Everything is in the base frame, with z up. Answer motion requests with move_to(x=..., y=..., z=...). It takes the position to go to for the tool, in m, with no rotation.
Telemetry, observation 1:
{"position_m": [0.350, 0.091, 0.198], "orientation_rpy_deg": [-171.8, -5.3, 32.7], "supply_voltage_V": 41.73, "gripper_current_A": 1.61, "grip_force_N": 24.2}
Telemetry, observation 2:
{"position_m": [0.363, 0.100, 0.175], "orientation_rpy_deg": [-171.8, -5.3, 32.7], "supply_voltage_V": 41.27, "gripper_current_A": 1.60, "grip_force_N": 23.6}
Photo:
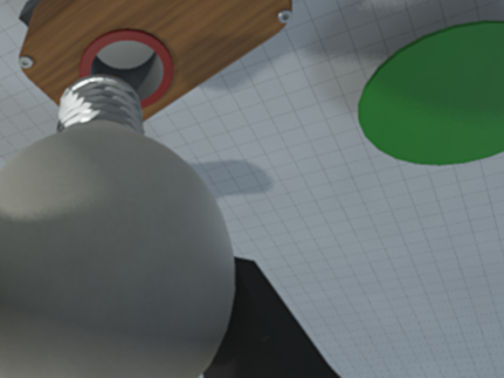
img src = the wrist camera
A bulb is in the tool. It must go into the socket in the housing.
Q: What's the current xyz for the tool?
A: [0.363, 0.100, 0.175]
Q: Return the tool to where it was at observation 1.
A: move_to(x=0.350, y=0.091, z=0.198)
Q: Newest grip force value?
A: 23.6 N
